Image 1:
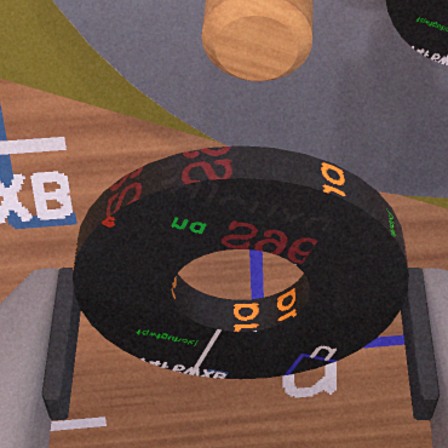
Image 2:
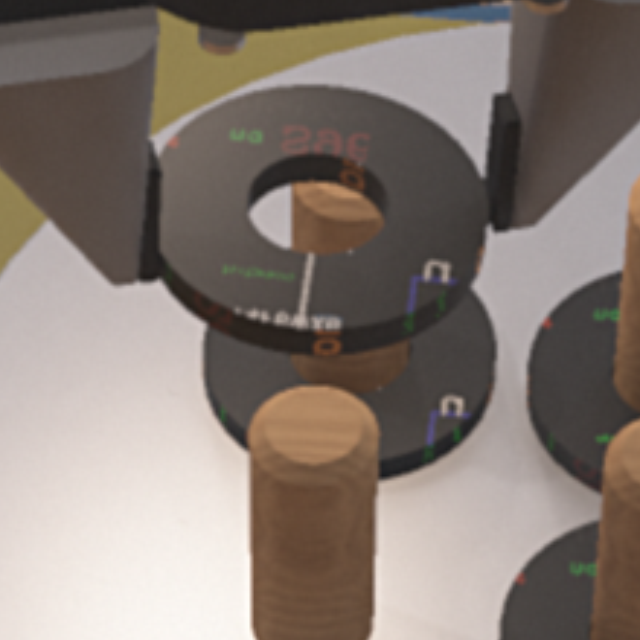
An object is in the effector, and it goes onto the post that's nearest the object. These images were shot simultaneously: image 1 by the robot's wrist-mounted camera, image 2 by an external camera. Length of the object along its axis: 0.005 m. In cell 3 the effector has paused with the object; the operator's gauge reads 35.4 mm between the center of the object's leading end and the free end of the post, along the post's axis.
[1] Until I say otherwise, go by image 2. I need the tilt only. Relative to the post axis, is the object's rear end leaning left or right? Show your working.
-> Leading end at (315, 232)
10 mm back along its center line: (320, 170)
If it were straight, that would be at (316, 172)
The difference has a component of 4.2 px right
At about 9.04 px/mm, that's 4.2 / 9.04 = 0.5 mm
Its rear end leans asin(0.5 / 10) = 3° that way, so its leading end points left
Answer: right

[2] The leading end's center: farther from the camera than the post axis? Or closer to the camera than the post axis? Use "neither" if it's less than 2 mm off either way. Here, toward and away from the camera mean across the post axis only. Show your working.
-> Image 2: leading end at (315, 232), post at (314, 425)
Image 1: leading end at (240, 260), post at (256, 49)
Let g be the gap along the axis, d the offset away from image 2's camera, and s the offset to the right in image 2
s ≈ 0.0 mm
In image 2 it looks 21.7 mm out along the axis: 0.64 g + 0.77 d = 21.7
In image 1 it looks 24.1 mm out along the axis: 0.66 g - 0.74 d + 0.15 s = 24.1
Solving: g = 35.3 mm, d = -1.1 mm
Answer: neither

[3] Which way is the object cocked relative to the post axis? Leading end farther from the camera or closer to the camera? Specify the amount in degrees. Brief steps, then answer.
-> Leading end at (315, 232)
10 mm back along its center line: (320, 170)
If it were straight, that would be at (316, 172)
The difference has a component of 2.6 px farther from the camera
At about 6.61 px/mm, that's 2.6 / 6.61 = 0.4 mm
Its rear end leans asin(0.4 / 10) = 2° that way, so its leading end points closer to the camera
Answer: 2 degrees closer

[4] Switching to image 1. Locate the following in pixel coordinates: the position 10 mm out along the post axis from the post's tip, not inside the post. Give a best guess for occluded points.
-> (252, 100)

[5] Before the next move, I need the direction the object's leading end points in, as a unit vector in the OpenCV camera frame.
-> [0.00, -0.81, 0.59]

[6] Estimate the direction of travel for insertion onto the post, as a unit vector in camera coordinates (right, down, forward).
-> [0.05, -0.82, 0.56]

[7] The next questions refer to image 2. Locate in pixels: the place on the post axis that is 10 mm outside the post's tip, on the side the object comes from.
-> (314, 370)

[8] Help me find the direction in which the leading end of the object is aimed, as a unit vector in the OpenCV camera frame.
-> [-0.12, 0.73, 0.67]

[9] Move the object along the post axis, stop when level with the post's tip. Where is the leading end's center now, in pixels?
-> (314, 433)

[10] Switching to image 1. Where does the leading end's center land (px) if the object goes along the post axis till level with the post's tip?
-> (254, 55)

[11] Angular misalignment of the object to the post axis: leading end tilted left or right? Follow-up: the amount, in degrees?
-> 3 degrees left
